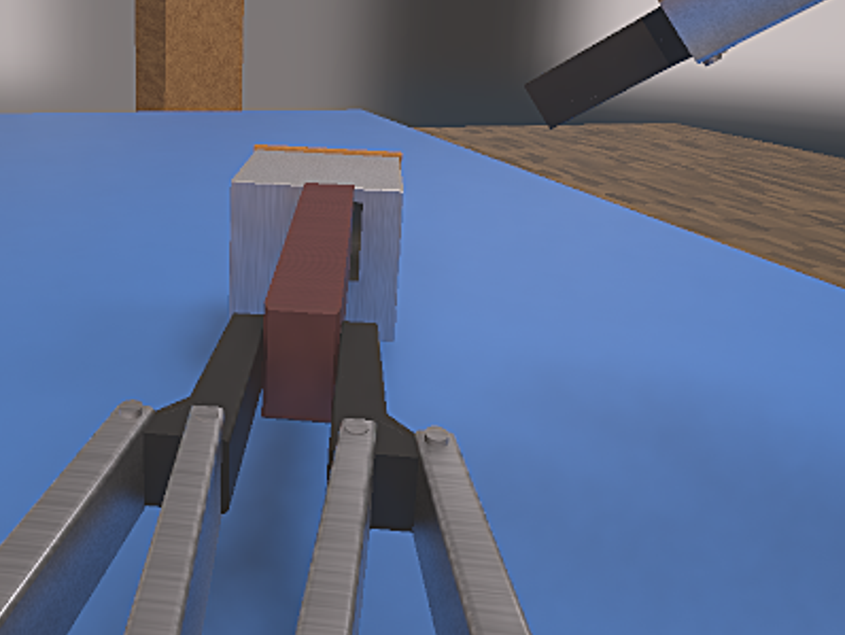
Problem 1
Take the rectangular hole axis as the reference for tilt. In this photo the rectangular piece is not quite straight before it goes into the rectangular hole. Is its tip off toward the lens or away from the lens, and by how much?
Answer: Toward the lens, 2°

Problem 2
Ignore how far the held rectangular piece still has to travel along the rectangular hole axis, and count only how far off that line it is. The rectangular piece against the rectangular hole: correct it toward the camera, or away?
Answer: away

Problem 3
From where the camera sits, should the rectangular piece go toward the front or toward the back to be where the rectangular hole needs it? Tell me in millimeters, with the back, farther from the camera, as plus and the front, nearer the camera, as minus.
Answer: +7.3 mm

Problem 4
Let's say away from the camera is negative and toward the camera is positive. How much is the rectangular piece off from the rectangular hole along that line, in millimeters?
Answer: +7.3 mm

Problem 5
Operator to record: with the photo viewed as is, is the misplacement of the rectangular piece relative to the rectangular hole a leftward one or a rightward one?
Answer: Leftward
